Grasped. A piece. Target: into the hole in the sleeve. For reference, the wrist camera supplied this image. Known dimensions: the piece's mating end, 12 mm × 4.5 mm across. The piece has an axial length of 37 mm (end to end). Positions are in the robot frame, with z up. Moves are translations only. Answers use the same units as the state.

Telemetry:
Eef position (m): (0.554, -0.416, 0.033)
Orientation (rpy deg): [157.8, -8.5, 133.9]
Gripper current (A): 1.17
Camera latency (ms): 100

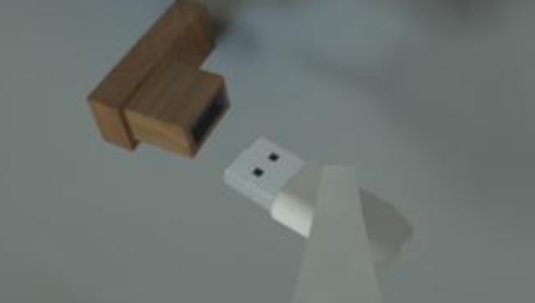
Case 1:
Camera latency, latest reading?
100 ms
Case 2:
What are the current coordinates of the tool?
(0.554, -0.416, 0.033)
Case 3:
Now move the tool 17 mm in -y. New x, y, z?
(0.554, -0.433, 0.033)
